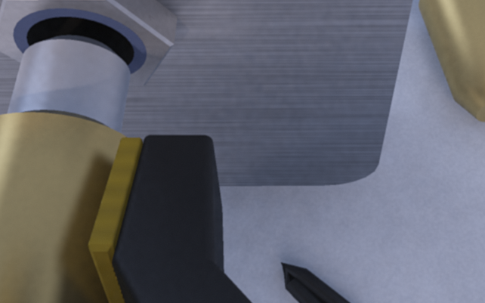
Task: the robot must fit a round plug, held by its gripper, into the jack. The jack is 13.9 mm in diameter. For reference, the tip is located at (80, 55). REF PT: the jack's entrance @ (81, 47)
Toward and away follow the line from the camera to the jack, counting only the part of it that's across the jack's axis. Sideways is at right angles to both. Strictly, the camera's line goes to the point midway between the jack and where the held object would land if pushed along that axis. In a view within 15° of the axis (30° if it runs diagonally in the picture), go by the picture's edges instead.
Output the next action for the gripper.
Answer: It's lined up and straight, so slide it straight in.
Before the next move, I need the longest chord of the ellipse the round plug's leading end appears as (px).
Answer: 75
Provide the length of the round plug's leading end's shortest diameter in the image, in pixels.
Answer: 37
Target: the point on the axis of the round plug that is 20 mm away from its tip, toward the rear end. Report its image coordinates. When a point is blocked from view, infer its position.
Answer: (49, 196)
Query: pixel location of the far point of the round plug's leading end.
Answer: (76, 72)
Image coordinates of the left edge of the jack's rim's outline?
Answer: (26, 35)
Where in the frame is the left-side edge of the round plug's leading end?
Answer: (42, 47)
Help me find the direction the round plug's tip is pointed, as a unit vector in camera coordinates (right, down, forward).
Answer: [0.00, -0.86, 0.51]
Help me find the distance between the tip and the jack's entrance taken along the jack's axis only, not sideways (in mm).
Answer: 1.3
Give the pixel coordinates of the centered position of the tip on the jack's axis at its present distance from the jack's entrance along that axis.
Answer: (79, 55)
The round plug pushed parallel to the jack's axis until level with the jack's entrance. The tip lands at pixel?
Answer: (82, 47)
